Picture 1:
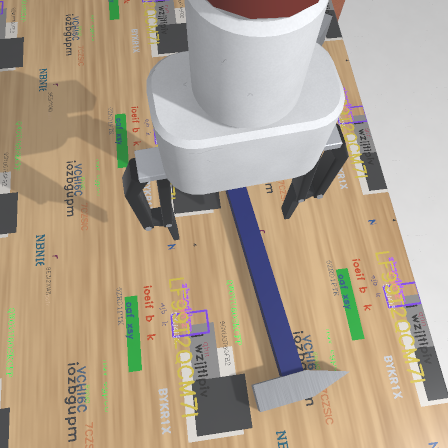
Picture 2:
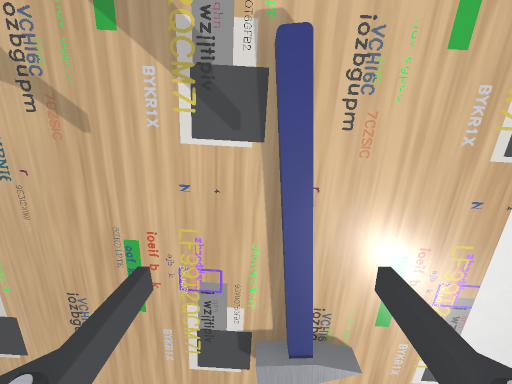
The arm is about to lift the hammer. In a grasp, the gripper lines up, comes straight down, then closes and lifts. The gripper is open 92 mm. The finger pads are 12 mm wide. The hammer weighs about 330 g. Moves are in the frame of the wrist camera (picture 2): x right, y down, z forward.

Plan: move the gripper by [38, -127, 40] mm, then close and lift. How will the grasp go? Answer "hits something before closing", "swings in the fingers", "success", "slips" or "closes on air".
swings in the fingers
